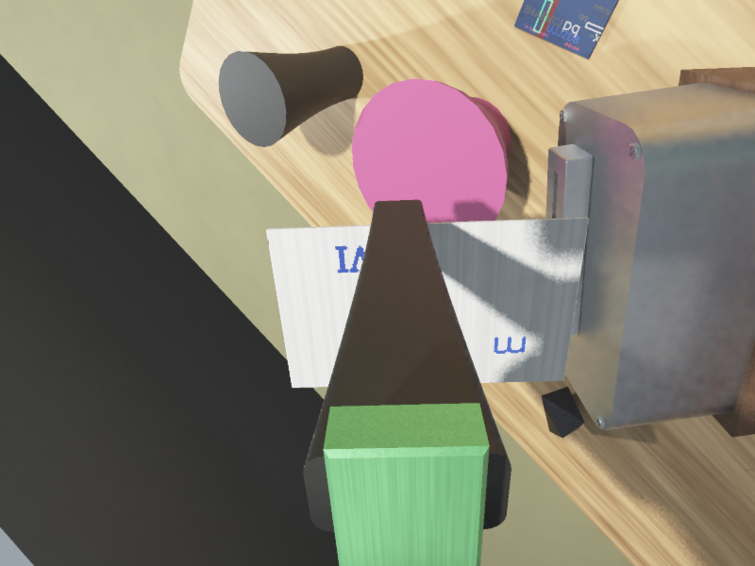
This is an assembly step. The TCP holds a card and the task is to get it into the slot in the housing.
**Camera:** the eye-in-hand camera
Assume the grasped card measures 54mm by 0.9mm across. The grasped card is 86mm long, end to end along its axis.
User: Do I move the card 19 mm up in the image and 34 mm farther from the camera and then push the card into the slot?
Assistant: Not yet. Swing the card's back end 7 degrees down in the image, pivoting on its leading end. Twist it 2 degrees clockwise, as seen from its back end. Then make that move, and push it straight in.
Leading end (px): (575, 305)
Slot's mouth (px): (552, 248)
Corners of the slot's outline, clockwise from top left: (554, 170), (557, 173), (550, 315), (547, 310)
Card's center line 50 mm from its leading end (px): (402, 311)
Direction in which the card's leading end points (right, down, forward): [1.00, -0.03, -0.03]
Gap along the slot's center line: 8 mm
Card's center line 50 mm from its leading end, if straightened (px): (404, 330)
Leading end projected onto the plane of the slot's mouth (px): (602, 301)
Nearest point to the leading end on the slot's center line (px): (530, 251)
